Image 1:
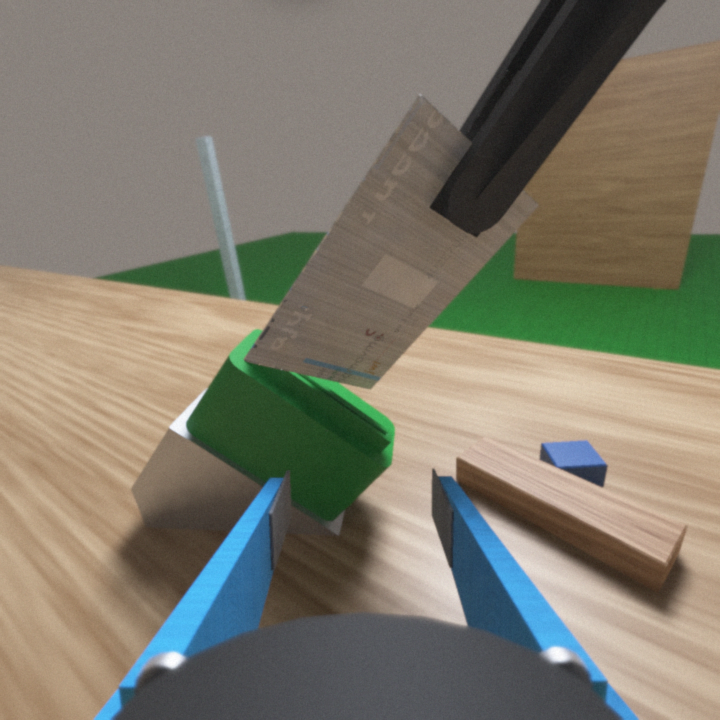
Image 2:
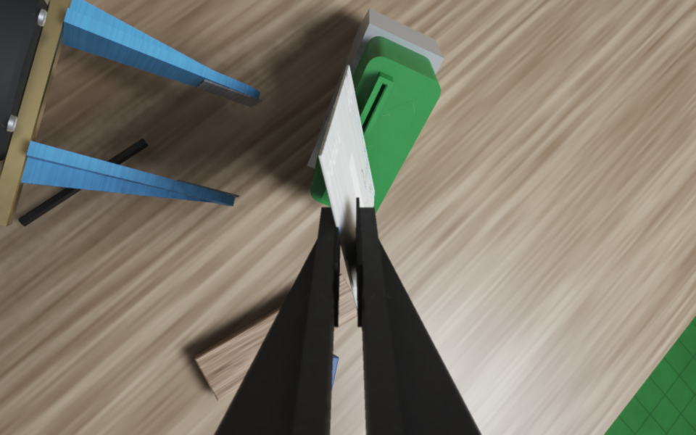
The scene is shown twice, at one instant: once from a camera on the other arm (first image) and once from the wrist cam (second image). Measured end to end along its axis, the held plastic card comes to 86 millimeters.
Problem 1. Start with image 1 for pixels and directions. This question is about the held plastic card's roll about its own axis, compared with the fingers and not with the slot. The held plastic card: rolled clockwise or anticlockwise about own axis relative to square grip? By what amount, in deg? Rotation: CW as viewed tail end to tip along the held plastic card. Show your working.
Across its tip, its midline runs from x=247, y=361 to x=367, y=388
Square in the fingers, that would run from x=246, y=350 to x=370, y=398
So it's rolled about 12° anticlockwise
Answer: anticlockwise, 12°
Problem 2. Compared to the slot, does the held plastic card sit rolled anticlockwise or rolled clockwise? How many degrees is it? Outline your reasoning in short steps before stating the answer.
Across its tip, its midline runs from x=247, y=361 to x=367, y=388
Matched to the slot, that would run from x=253, y=333 to x=371, y=417
So it's rolled about 35° anticlockwise
Answer: anticlockwise, 35°
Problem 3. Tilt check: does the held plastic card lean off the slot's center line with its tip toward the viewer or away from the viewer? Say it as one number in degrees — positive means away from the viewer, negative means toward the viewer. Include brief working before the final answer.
Tip at x=313, y=376
50 mm back along its center line: x=402, y=266
If it were straight, that would be at x=402, y=264
The difference has a component of 1.5 px toward the viewer
At about 0.65 px/mm, that's 1.5 / 0.65 = 2.3 mm
Its tail end leans asin(2.3 / 50) = 3° that way, so its tip points away from the viewer
Answer: 3
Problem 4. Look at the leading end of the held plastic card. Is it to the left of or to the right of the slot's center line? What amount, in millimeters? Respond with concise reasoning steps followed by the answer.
Tip at x=313, y=376, slot at x=326, y=392
Gap along the axis ≈ 2.4 mm
Pushed straight in, it lands at x=310, y=381
Its miss has a component of 19.7 px to the left
Scale that way ≈ 2.8 px/mm
Offset = 19.7 / 2.8 = 7.0 mm
Answer: left, 7.0 mm
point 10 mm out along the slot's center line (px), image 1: x=342, y=373
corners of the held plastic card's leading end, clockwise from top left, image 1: x=247, y=360, x=366, y=387, x=367, y=389, x=247, y=362
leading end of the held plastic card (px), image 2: x=361, y=131
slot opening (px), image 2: x=355, y=144
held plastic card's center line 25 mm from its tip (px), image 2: x=357, y=156
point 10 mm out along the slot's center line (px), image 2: x=354, y=154
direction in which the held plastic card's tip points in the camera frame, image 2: [0.08, -0.50, 0.86]
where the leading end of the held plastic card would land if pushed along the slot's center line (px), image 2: x=361, y=129
